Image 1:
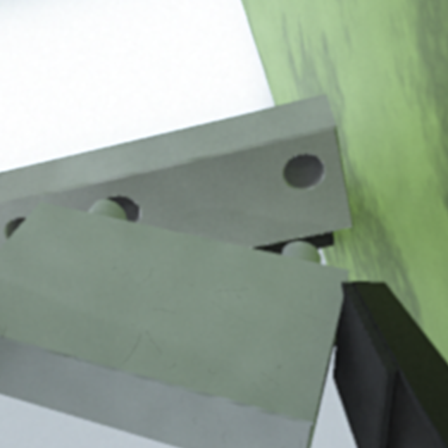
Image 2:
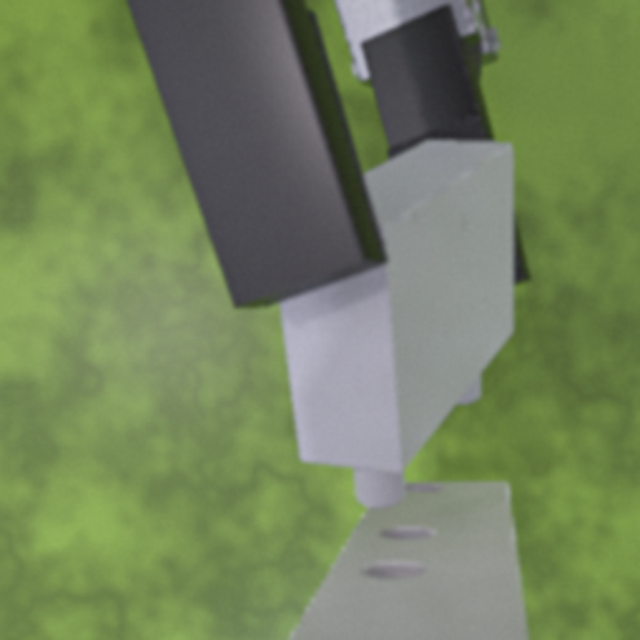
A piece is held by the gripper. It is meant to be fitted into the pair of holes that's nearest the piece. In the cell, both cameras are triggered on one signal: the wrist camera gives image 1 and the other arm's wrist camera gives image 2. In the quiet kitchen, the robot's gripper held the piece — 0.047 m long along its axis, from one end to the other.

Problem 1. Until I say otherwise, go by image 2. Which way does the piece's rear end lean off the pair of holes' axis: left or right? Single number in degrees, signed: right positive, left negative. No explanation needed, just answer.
-2
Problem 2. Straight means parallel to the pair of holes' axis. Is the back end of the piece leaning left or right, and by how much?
Left, 2°
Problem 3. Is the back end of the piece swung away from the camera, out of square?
No
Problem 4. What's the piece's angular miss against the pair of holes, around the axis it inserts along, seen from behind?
17 degrees clockwise
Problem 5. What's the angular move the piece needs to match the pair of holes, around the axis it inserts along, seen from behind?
17 degrees counterclockwise
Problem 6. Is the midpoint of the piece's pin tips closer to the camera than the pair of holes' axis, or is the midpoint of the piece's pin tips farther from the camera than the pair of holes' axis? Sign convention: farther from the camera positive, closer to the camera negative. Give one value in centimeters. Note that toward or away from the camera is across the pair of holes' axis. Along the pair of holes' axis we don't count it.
-0.23
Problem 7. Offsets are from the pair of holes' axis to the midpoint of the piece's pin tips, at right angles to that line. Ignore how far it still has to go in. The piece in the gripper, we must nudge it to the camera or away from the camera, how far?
Away from the camera, 2.3 mm.
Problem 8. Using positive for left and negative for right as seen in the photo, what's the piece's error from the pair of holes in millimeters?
-1.9 mm
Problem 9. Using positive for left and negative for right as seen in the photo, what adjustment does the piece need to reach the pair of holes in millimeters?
+1.9 mm
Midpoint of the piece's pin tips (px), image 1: (203, 233)
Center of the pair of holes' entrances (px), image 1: (210, 193)
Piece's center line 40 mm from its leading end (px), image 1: (131, 369)
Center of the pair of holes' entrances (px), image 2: (415, 508)
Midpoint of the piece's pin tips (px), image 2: (424, 442)
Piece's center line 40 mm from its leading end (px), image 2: (412, 221)
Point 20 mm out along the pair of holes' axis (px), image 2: (414, 402)
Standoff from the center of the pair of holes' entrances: 1.28 cm
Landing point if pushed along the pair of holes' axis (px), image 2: (425, 510)
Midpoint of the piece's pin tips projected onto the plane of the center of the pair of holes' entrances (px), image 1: (203, 202)
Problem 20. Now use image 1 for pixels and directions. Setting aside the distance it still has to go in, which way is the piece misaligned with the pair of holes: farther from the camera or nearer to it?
Farther
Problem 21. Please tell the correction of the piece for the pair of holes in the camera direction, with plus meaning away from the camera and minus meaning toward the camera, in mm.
-2.5 mm
